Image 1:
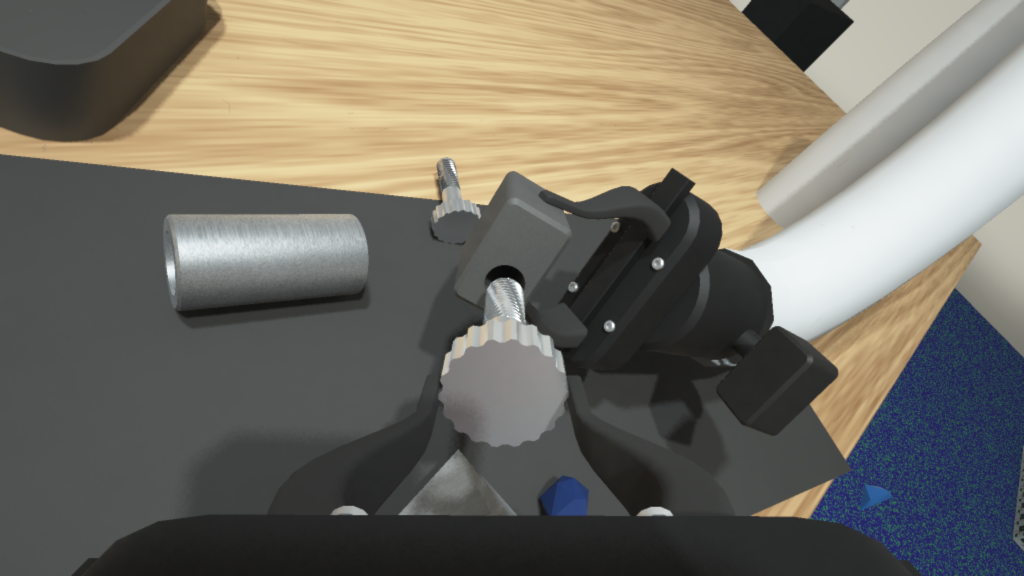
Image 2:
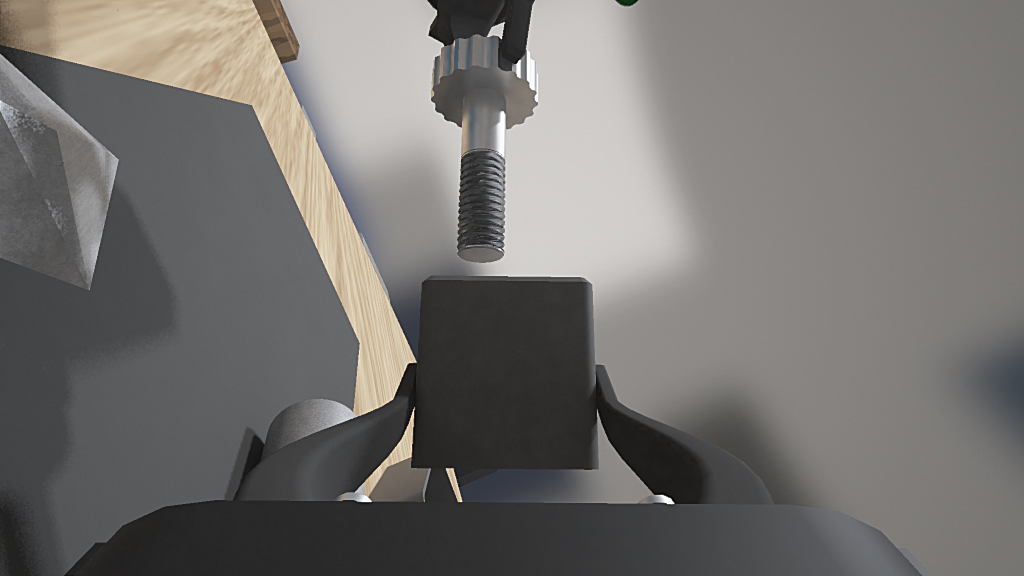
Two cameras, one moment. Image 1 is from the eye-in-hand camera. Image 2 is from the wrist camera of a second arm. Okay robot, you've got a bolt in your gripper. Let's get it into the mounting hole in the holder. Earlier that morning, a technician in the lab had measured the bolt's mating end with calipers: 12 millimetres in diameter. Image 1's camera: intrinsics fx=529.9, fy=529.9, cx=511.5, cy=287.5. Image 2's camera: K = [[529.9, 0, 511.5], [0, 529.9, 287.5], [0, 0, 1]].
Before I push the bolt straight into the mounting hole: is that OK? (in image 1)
Yes. It's lined up and straight, so slide it straight in.

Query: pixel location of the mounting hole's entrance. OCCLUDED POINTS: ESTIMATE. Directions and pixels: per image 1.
(504, 284)

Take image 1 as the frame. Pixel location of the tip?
(504, 294)

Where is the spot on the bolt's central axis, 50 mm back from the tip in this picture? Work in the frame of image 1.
(503, 387)

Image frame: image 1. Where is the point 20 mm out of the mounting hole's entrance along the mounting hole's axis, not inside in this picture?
(504, 311)

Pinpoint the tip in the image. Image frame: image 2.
(480, 255)

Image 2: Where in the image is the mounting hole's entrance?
(479, 287)

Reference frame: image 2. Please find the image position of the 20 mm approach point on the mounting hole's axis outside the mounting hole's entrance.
(481, 210)

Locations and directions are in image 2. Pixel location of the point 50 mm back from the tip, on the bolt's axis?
(485, 82)

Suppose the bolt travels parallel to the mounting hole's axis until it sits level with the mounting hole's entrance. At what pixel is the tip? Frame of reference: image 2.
(479, 287)

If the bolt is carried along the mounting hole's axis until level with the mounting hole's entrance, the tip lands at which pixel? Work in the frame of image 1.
(504, 284)
